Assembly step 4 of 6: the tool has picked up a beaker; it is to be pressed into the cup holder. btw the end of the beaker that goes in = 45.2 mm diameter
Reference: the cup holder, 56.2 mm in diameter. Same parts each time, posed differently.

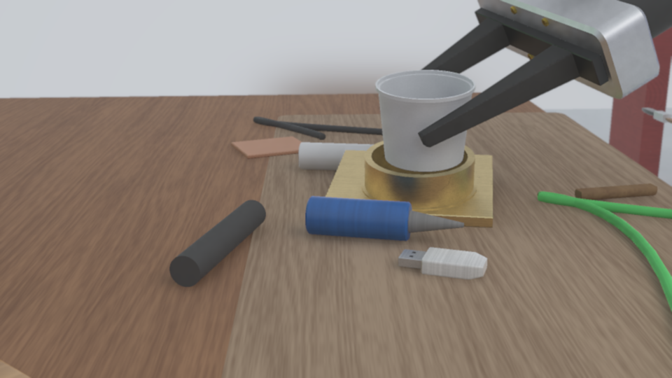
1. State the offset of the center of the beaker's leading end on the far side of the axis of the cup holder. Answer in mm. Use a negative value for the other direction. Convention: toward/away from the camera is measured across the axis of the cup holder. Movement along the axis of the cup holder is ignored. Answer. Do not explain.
-1.7
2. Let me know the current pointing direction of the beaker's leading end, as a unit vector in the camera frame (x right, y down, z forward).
[0.03, 0.91, 0.41]

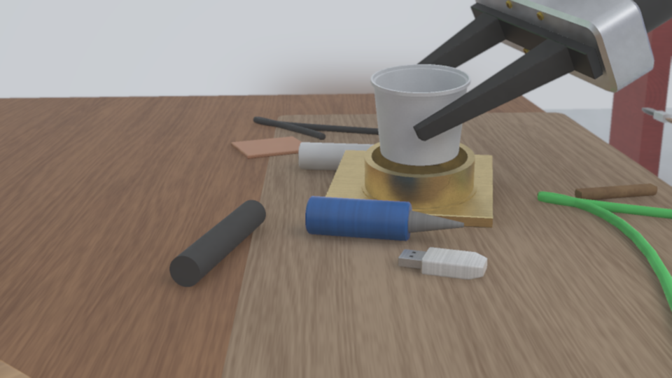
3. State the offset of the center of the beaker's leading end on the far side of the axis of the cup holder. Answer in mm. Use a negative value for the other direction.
0.0
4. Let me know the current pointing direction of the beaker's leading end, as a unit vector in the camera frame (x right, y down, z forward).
[0.03, 0.91, 0.41]

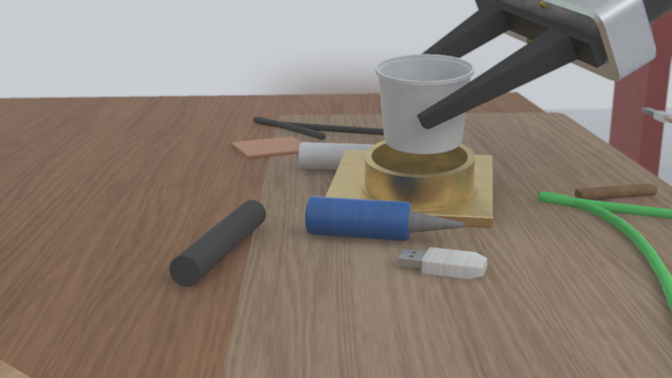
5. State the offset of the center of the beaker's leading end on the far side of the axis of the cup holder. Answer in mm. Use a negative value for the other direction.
7.0
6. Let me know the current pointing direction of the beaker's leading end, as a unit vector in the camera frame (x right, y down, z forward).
[0.03, 0.91, 0.41]

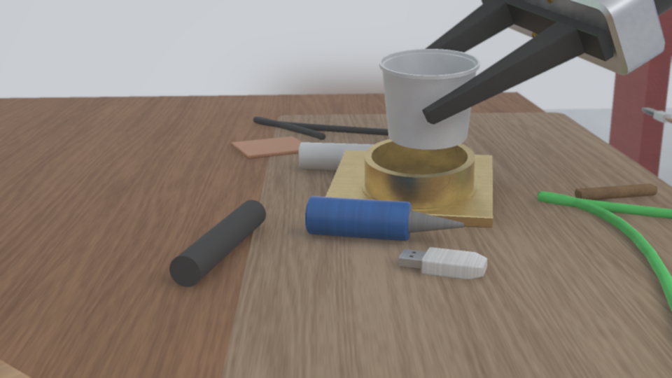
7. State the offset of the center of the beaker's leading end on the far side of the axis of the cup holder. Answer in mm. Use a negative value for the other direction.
2.0
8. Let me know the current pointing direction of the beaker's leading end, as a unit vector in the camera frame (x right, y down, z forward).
[0.03, 0.91, 0.41]

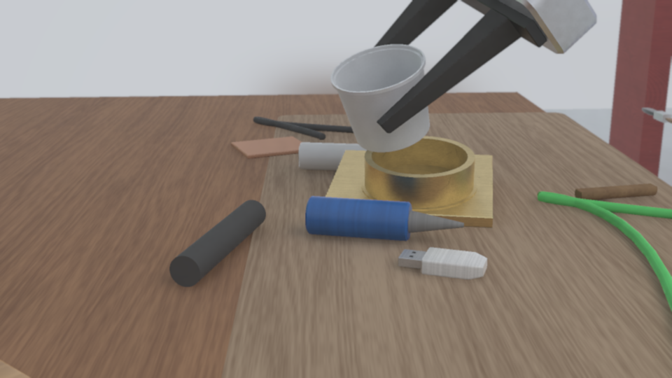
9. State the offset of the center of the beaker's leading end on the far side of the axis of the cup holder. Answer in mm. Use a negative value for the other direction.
21.2
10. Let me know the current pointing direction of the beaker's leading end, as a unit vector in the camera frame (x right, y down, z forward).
[0.24, 0.80, 0.55]

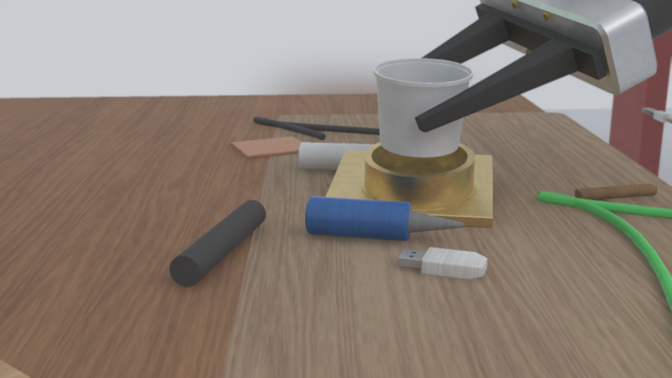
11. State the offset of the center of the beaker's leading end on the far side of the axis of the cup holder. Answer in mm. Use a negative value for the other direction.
1.1
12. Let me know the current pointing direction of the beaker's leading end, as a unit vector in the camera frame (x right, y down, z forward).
[-0.01, 0.92, 0.39]

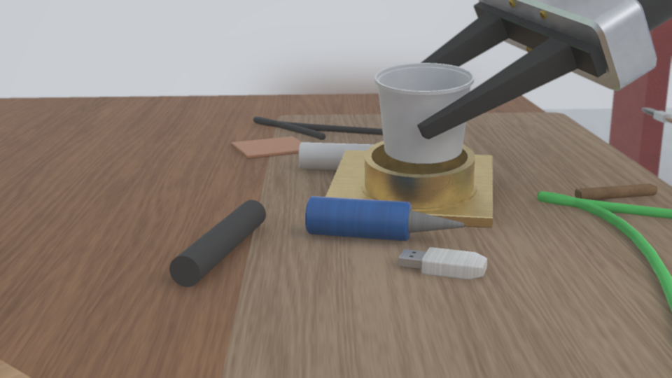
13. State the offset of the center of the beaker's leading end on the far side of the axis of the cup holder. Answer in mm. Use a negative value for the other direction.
3.1
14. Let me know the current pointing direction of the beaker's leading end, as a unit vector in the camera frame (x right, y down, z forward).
[0.03, 0.91, 0.41]

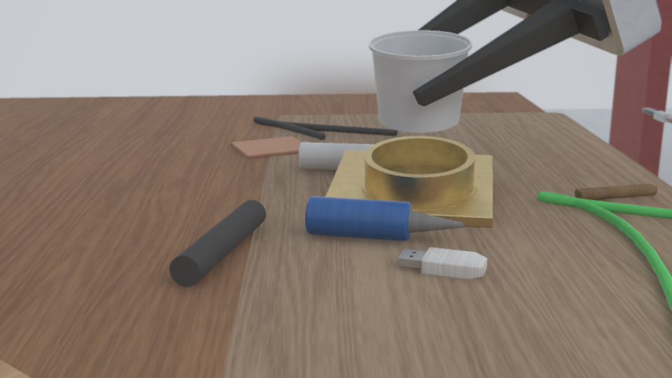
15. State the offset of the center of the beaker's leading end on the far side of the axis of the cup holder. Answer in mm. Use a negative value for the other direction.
-4.8
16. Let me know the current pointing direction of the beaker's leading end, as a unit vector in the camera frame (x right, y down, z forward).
[0.03, 0.91, 0.42]
